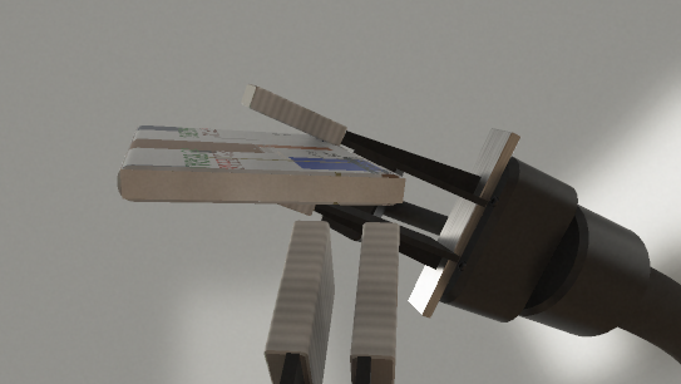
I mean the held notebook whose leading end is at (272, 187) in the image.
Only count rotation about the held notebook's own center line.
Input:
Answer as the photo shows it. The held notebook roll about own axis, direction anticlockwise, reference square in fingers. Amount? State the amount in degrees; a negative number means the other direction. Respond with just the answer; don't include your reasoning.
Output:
19.2

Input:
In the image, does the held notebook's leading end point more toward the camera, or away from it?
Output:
Toward

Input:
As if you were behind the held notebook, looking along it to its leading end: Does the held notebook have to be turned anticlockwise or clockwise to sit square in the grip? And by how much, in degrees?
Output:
Anticlockwise, 19.2°

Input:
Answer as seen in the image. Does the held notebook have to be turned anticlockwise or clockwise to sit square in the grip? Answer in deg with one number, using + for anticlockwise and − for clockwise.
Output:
-19.2

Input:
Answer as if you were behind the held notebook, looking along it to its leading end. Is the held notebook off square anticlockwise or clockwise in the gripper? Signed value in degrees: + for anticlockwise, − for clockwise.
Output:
-19.2
